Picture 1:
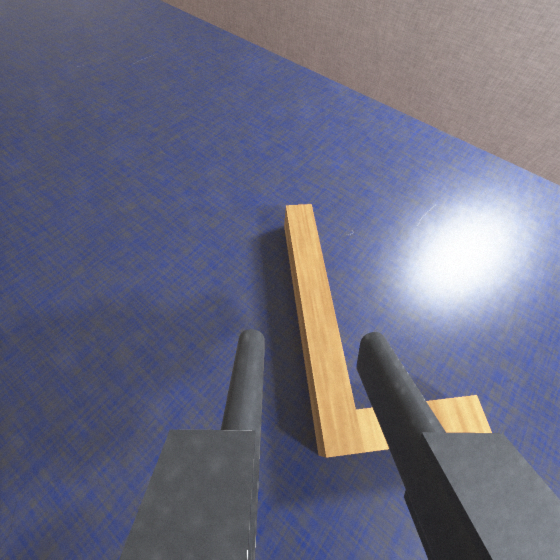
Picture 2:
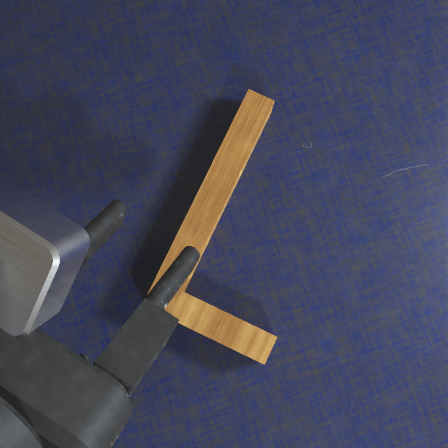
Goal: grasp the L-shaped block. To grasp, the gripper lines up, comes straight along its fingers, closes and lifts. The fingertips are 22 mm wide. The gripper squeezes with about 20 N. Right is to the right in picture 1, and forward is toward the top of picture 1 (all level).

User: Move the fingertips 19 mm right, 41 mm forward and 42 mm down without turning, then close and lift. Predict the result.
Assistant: It's held firmly, and lifts cleanly.
